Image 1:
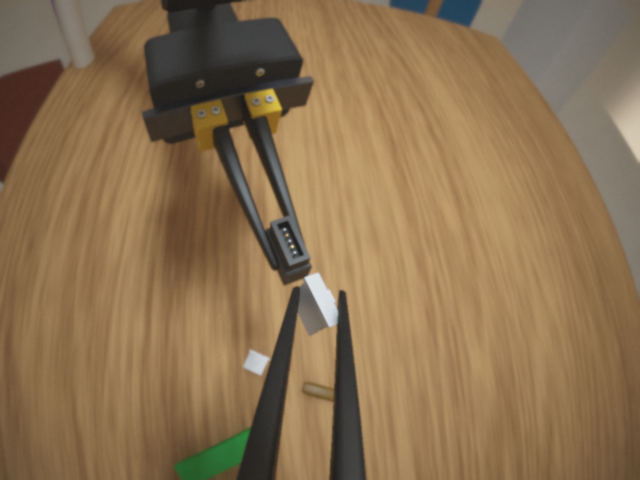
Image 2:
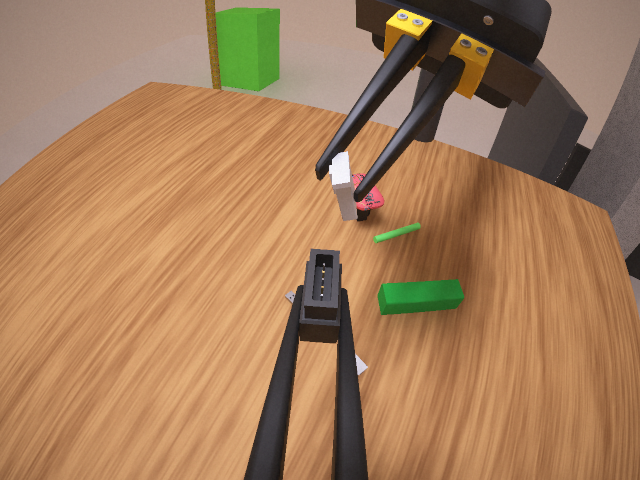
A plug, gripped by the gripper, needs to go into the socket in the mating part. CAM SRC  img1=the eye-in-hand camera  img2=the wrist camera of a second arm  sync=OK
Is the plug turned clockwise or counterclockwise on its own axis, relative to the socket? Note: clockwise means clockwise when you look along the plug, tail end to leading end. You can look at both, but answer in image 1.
Counterclockwise
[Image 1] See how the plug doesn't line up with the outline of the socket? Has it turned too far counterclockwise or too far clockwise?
counterclockwise
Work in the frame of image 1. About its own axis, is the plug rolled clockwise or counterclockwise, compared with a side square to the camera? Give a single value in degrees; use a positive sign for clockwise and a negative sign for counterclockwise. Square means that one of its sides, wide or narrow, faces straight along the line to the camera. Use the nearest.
13.5
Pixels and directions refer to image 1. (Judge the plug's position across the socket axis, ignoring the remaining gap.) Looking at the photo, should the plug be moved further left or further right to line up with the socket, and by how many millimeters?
Further left, 16 mm
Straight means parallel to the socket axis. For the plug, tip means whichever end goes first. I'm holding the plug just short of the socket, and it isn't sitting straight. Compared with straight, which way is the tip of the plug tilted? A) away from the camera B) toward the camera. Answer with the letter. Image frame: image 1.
B
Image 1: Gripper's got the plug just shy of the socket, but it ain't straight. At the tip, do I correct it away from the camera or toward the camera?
Away
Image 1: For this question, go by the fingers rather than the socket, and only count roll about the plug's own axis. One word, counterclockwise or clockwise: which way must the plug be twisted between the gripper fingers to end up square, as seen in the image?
clockwise
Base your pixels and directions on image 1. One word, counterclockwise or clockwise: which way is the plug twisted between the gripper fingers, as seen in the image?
counterclockwise
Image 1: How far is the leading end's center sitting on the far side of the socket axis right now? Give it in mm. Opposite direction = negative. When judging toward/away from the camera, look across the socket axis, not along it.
-30
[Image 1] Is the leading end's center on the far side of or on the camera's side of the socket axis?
Camera's side
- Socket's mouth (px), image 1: (290, 239)
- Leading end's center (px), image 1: (304, 313)
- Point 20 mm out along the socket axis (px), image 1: (295, 216)
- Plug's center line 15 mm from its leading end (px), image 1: (320, 301)
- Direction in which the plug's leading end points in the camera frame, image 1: [-0.41, 0.50, 0.76]
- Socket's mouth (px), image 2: (323, 276)
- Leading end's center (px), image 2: (349, 204)
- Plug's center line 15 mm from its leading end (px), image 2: (342, 173)
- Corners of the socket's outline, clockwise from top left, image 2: (316, 253), (333, 254), (330, 301), (311, 300)
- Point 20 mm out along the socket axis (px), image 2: (326, 233)
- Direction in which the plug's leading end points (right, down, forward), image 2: [0.24, 0.69, 0.68]
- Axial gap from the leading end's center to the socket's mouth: 2 mm
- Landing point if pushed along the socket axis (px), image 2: (348, 208)
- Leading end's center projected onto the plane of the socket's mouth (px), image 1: (304, 314)
